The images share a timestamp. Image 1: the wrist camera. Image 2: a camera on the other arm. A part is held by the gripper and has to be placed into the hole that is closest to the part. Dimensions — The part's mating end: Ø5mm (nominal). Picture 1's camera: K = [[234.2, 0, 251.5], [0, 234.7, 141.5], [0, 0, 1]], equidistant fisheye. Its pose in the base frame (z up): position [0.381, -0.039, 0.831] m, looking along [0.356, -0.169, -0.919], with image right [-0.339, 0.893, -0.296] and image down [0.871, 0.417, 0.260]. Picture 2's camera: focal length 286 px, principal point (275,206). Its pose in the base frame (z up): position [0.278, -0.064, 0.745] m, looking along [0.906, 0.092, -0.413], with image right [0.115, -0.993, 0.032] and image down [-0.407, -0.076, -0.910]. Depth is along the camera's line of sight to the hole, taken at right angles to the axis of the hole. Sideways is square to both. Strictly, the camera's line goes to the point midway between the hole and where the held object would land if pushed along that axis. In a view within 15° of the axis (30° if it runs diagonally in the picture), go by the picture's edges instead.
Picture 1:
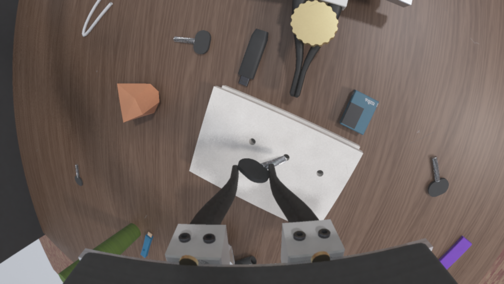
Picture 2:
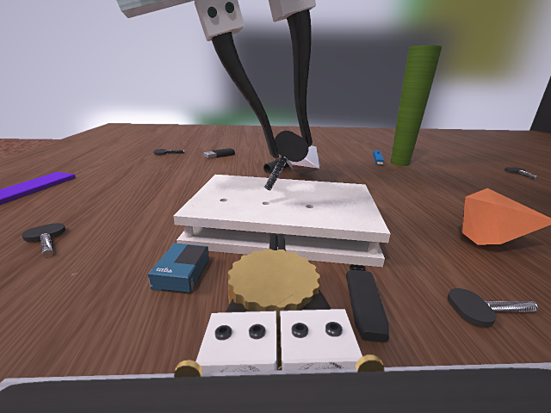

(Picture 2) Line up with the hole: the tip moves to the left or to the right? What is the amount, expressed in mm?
0 mm
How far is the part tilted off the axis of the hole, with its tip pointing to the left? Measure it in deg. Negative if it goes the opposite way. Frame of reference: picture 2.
27.4
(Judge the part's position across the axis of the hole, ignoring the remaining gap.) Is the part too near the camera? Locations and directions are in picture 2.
Yes
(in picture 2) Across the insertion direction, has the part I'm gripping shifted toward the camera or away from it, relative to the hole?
It has shifted toward the camera.
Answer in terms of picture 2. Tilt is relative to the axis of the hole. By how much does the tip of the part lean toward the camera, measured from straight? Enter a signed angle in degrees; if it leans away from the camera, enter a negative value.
5.4°
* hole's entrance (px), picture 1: (286,157)
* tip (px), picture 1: (283,159)
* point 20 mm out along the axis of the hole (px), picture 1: (281,167)
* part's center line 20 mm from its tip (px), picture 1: (264,166)
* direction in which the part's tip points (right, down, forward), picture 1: [0.71, -0.17, 0.69]
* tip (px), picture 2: (267,188)
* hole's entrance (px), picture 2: (266,203)
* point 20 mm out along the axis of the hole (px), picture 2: (266,173)
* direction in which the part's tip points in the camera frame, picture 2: [-0.49, 0.83, 0.27]
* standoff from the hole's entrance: 11 mm
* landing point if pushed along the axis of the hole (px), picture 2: (266,204)
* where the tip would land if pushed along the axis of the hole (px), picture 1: (286,154)
